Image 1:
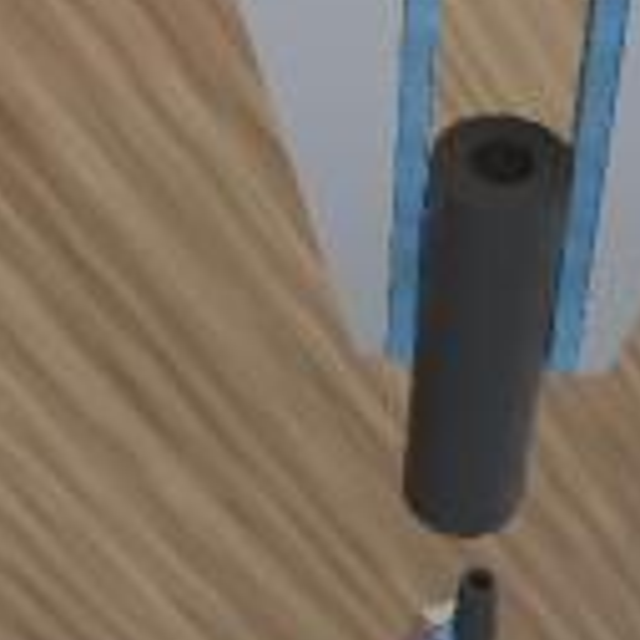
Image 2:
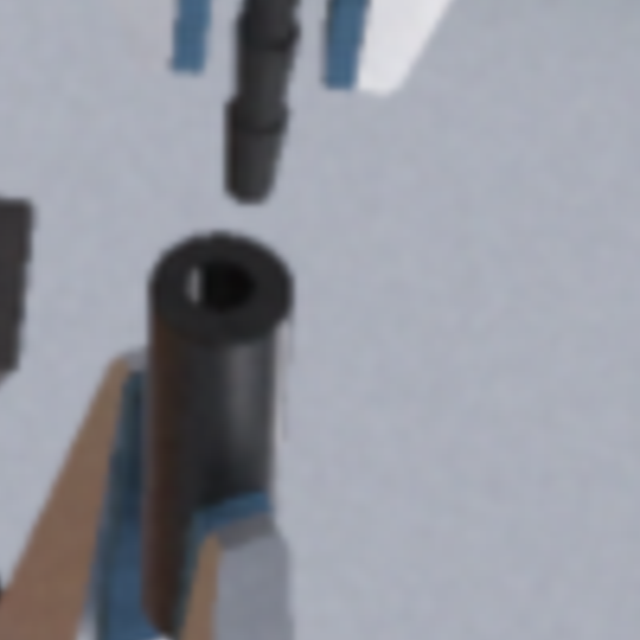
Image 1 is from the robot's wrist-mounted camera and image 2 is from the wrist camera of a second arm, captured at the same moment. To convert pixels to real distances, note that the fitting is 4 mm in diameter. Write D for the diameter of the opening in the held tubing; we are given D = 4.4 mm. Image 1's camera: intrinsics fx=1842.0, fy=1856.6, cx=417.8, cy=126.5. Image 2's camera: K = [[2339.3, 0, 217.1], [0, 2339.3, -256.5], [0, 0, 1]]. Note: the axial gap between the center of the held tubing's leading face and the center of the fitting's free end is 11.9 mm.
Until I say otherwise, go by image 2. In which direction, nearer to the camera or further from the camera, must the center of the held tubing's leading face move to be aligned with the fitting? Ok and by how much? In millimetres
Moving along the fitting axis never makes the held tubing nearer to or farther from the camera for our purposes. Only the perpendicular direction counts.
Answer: 1.9 mm nearer

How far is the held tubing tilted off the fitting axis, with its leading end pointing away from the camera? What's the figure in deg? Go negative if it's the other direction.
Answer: 0

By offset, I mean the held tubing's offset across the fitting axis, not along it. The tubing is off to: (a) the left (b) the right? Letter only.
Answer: a
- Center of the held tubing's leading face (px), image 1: [462, 488]
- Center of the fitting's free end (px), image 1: [478, 582]
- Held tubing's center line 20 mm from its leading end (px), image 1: [483, 317]
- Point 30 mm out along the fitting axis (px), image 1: [506, 329]
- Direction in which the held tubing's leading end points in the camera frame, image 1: [-0.06, 0.74, 0.66]
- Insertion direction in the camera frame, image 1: [-0.05, 0.77, 0.64]
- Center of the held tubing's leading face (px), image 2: [221, 285]
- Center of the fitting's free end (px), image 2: [248, 186]
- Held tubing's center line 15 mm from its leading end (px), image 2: [213, 426]
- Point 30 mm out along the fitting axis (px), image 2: [213, 477]
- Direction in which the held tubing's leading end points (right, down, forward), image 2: [0.03, -0.80, -0.61]
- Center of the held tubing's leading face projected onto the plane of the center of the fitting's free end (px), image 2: [235, 161]
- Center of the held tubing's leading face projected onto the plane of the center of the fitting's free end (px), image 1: [453, 581]

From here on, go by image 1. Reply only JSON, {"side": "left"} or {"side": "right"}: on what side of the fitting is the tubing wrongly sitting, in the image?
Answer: {"side": "left"}

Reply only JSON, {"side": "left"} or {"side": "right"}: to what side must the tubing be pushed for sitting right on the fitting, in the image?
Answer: {"side": "right"}
